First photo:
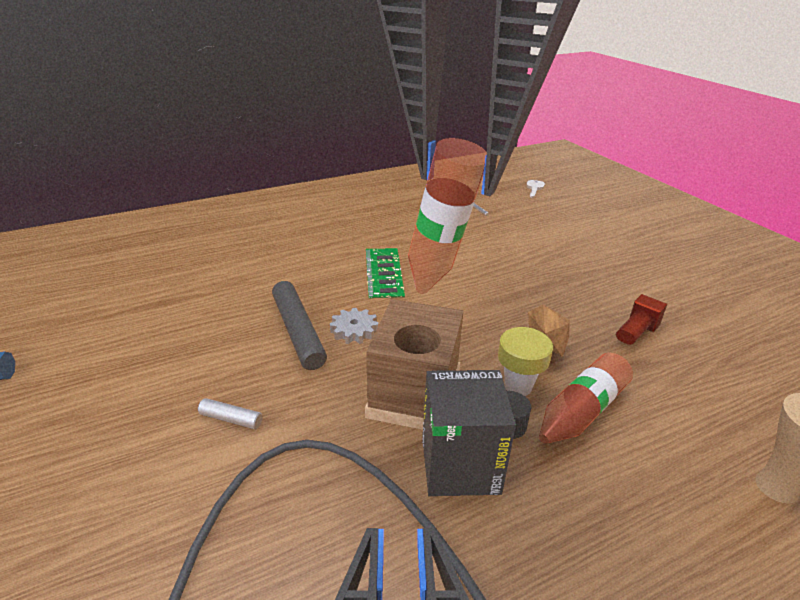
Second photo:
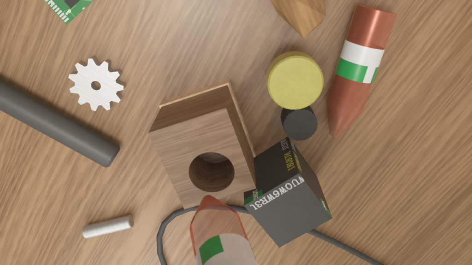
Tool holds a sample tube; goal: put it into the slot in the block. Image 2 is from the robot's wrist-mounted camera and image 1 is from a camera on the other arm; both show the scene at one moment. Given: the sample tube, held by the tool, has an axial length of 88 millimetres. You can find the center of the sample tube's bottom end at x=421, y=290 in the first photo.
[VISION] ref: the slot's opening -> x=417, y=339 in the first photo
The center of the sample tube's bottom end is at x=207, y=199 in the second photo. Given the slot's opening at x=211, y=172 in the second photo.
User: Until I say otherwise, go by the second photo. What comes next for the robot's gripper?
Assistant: Swing the sample tube's tail end 13.0° to the left, pivoting on its tip. Move the sample tube 2 mm away from the viewer. Then slide it straight in.
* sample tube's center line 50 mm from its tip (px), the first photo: x=442, y=218
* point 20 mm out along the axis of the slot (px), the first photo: x=418, y=312
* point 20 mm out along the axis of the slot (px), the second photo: x=209, y=189
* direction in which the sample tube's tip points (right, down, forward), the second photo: [-0.22, -0.42, 0.88]
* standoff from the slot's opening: 34 mm
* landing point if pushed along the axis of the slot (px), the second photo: x=211, y=169
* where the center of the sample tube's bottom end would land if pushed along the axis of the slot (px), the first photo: x=419, y=336

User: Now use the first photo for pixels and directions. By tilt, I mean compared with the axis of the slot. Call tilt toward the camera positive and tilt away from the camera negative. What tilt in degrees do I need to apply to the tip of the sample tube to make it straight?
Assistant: +7.9°

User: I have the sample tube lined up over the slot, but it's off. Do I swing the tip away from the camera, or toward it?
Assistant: Toward the camera.
